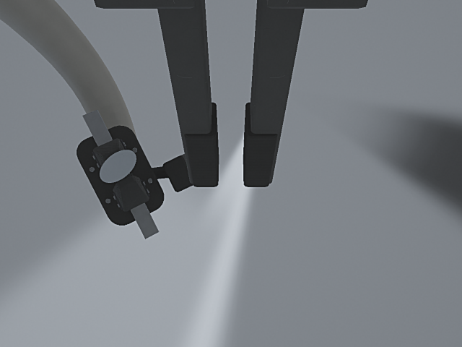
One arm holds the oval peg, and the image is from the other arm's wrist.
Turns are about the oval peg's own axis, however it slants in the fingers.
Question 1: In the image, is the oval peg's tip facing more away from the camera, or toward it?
Toward

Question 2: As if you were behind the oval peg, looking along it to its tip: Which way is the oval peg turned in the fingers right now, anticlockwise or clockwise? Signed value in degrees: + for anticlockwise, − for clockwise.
-16
